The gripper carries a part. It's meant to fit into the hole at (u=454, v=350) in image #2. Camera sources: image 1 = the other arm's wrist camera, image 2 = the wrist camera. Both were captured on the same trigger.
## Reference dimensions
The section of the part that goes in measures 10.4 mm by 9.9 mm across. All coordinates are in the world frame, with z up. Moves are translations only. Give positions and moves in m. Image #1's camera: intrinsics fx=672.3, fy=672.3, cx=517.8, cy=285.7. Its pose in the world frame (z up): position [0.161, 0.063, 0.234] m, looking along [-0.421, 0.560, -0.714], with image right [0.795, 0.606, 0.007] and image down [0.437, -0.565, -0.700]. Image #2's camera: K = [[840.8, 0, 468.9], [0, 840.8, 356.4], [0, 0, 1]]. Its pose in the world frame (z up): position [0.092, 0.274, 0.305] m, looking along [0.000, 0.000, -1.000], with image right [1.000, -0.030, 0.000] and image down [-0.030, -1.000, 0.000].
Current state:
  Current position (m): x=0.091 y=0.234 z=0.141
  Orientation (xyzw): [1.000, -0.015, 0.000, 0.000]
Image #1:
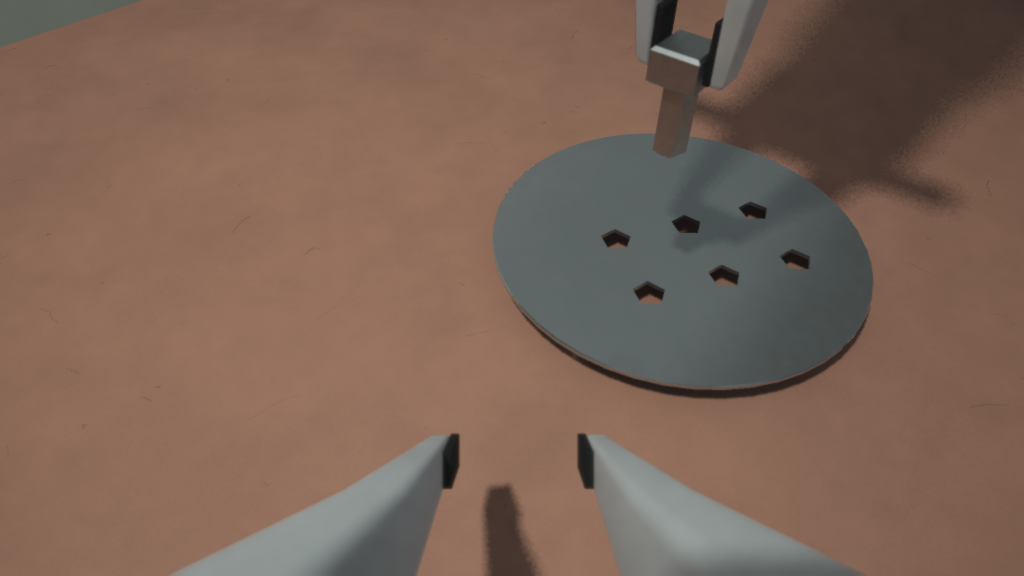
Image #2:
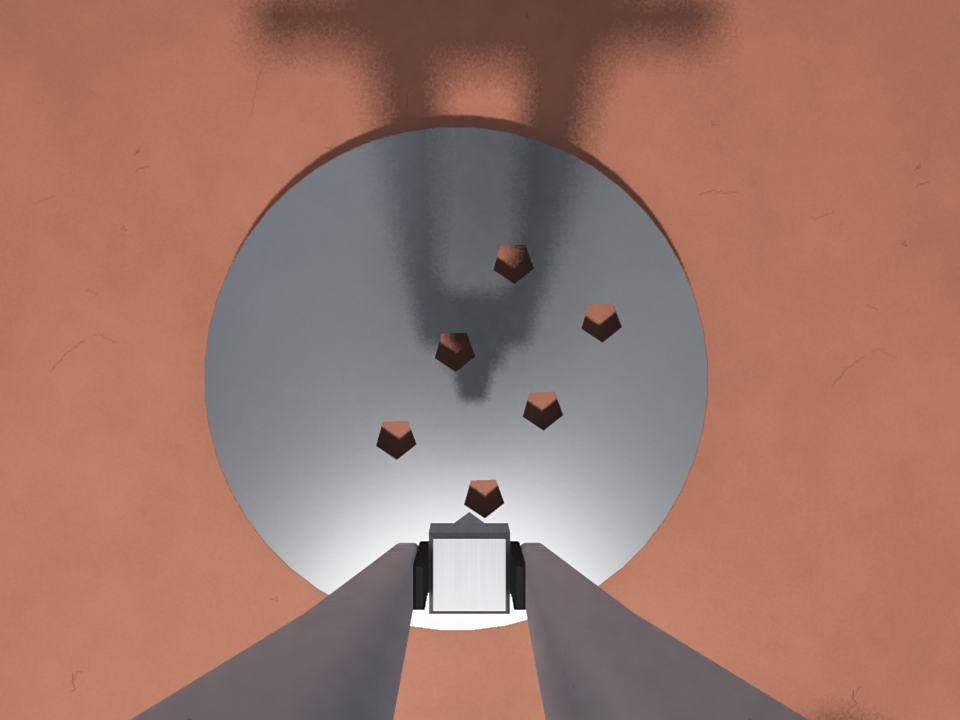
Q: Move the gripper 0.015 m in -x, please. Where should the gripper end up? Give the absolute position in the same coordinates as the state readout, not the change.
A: x=0.076 y=0.234 z=0.141
